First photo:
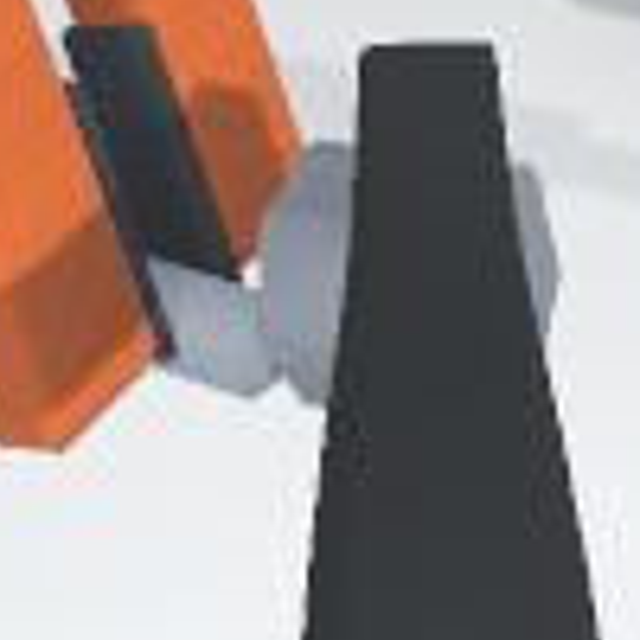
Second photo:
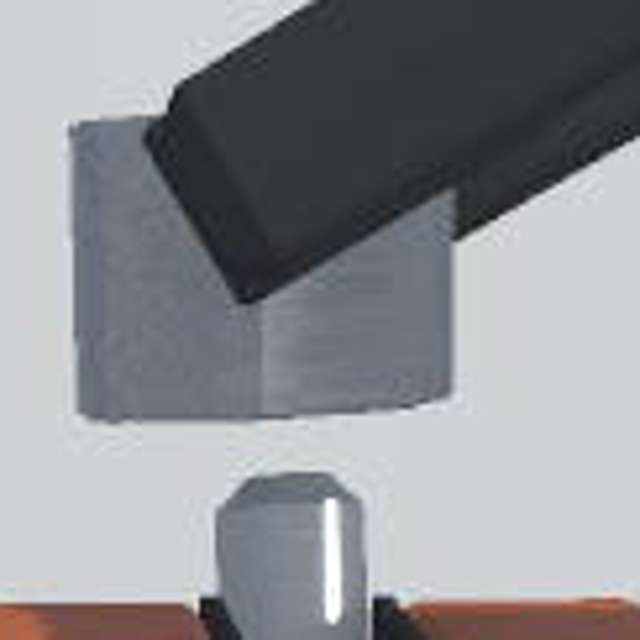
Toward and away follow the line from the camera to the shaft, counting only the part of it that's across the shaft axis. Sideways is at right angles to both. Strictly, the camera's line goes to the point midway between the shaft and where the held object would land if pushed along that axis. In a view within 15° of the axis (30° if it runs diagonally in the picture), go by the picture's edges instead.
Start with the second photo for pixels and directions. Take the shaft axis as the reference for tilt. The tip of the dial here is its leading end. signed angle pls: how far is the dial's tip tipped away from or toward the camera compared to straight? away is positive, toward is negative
+10°

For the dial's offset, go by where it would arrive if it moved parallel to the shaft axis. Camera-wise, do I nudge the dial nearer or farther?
farther

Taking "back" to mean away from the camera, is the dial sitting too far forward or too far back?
too far forward

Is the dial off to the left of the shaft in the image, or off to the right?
It's off to the left.
